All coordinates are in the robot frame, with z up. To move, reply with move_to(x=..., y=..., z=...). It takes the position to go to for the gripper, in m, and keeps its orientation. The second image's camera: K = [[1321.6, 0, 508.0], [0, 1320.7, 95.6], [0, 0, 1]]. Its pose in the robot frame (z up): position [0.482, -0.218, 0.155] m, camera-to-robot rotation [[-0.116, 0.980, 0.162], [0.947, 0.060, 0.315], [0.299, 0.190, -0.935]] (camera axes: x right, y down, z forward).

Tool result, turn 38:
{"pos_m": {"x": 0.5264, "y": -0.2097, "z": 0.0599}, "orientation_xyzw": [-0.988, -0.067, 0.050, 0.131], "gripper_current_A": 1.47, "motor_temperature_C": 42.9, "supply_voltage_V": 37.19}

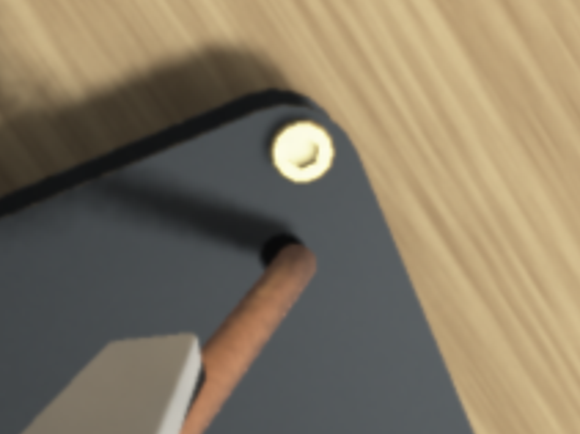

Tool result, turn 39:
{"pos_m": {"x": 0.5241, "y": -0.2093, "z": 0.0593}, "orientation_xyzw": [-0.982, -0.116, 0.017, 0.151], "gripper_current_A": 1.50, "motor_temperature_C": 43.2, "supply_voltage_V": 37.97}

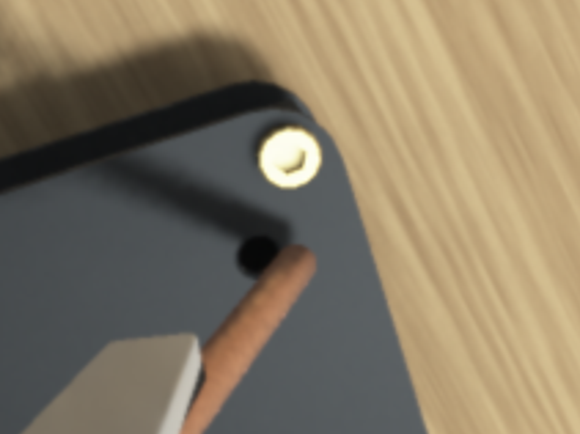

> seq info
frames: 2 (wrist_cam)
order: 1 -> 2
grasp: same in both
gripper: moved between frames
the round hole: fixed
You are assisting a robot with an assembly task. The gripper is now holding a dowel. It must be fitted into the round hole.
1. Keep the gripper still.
move_to(x=0.5241, y=-0.2093, z=0.0593)
